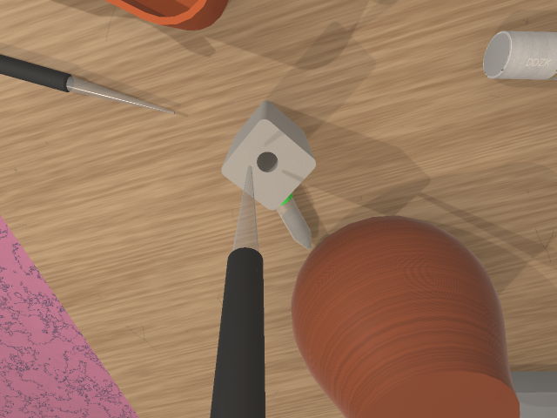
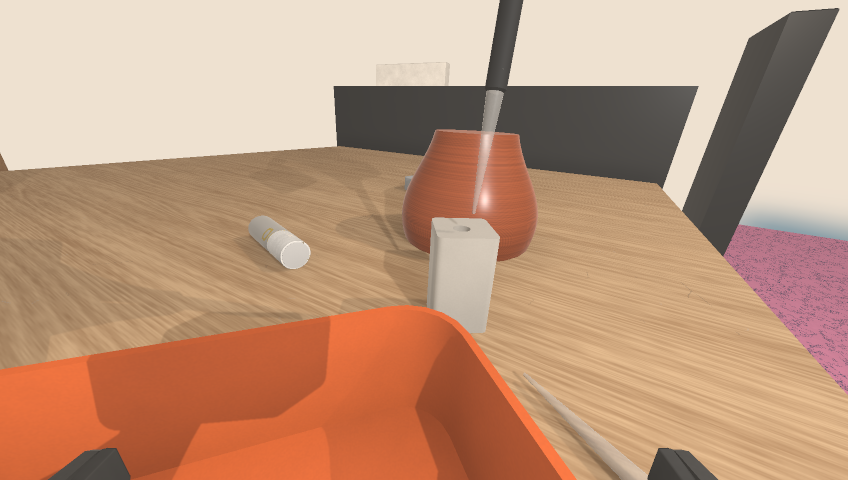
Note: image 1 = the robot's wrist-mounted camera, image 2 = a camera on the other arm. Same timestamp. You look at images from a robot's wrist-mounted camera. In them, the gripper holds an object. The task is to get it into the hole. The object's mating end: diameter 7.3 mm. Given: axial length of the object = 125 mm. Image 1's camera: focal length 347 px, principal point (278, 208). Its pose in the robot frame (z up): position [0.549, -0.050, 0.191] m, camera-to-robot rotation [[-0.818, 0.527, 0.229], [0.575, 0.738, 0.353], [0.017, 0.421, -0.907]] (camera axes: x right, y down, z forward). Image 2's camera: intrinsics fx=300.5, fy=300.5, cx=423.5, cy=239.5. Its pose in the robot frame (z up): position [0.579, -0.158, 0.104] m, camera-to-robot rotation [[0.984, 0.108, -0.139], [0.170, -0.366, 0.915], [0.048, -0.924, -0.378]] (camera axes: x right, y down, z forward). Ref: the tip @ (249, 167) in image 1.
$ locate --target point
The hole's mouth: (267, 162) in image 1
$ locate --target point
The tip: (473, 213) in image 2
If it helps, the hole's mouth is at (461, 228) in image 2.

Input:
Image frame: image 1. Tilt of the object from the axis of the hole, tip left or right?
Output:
Left
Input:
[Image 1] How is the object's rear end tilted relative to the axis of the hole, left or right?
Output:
Right
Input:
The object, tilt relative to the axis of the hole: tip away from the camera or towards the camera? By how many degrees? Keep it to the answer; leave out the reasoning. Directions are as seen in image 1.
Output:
Towards, 8°
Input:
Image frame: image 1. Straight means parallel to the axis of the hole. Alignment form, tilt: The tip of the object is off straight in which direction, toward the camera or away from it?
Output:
The tip is off straight by 8° toward the camera.
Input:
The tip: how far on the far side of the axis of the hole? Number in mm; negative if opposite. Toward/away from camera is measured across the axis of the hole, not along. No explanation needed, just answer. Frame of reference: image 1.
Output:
-0.1
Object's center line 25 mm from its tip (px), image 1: (248, 202)
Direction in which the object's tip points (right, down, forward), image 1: [-0.05, -0.55, 0.83]
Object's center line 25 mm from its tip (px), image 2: (483, 158)
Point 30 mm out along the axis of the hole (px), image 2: (467, 166)
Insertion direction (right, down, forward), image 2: [-0.05, 0.92, 0.38]
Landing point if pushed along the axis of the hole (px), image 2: (471, 232)
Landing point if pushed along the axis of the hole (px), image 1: (251, 159)
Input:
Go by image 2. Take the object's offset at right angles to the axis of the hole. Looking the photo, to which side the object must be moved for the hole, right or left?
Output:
Left
